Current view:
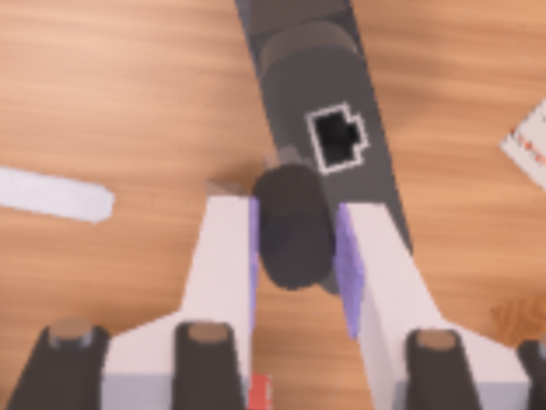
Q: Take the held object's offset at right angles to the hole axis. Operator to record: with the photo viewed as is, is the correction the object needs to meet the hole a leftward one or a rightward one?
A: Rightward

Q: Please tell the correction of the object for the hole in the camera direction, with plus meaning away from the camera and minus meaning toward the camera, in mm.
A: -1.2 mm
